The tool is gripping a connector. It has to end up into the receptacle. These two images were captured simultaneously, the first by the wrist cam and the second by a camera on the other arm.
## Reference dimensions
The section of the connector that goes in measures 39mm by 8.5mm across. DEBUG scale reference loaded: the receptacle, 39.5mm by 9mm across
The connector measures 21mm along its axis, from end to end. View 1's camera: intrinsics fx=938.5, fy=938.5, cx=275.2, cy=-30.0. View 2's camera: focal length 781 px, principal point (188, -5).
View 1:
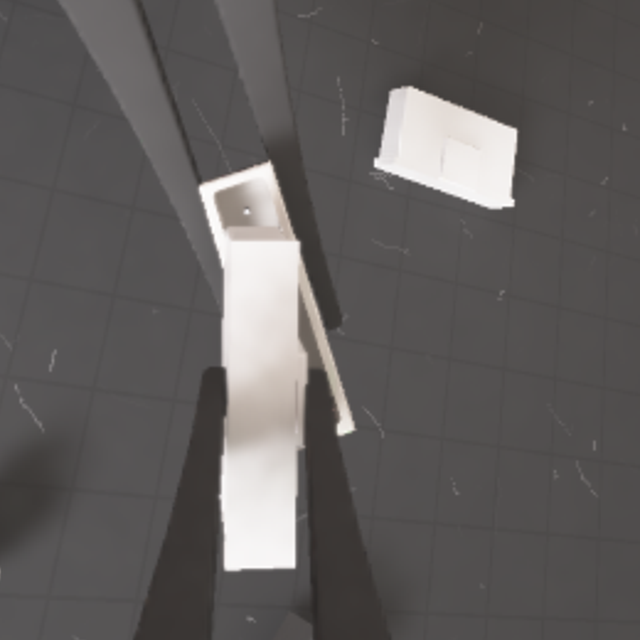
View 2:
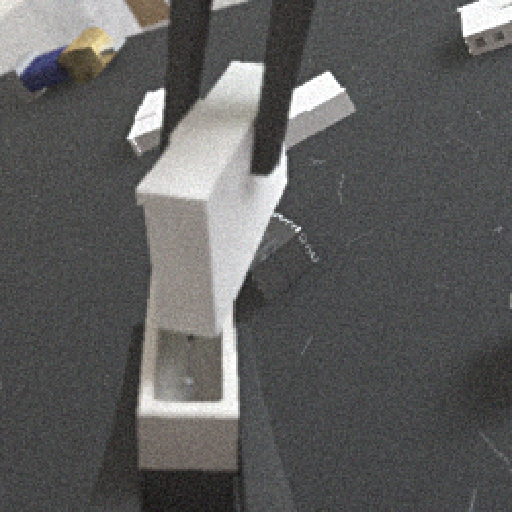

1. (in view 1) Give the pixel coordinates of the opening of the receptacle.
(275, 305)
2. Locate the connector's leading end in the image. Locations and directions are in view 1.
(250, 357)
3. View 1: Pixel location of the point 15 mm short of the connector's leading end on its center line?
(258, 386)
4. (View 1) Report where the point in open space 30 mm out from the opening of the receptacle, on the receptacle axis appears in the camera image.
(278, 346)
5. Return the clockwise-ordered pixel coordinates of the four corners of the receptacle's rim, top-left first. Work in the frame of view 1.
(210, 192), (264, 174), (342, 423), (287, 443)
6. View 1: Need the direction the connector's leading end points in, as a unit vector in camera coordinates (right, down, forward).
[-0.10, 0.13, 0.99]
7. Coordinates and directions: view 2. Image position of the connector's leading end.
(230, 245)
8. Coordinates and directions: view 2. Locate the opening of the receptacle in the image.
(191, 288)
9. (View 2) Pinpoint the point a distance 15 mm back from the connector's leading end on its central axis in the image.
(224, 157)
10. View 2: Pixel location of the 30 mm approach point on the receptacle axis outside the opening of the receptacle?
(190, 110)
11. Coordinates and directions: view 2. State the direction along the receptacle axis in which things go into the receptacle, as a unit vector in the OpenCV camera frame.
[0.00, 0.93, 0.37]
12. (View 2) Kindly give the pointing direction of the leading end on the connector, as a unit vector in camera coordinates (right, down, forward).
[0.08, 0.95, 0.30]
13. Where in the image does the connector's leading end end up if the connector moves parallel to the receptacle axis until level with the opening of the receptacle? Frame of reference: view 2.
(229, 263)
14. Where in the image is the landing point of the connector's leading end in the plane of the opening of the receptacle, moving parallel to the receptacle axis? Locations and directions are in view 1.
(250, 352)
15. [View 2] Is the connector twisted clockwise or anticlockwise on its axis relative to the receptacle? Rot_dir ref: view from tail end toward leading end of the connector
Clockwise
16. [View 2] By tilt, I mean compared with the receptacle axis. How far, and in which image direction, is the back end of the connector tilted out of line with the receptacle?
4° to the left
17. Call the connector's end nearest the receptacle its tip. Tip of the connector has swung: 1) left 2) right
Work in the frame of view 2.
2
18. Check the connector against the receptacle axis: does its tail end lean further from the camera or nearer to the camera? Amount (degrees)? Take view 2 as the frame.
4 degrees further
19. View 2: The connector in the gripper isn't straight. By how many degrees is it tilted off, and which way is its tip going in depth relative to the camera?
4°, tip toward the camera
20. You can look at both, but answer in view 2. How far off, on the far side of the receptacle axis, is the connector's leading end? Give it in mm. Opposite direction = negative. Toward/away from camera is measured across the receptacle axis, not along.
5
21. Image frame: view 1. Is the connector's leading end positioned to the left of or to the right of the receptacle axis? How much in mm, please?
4 mm left
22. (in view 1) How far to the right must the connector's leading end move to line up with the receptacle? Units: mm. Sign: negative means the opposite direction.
4
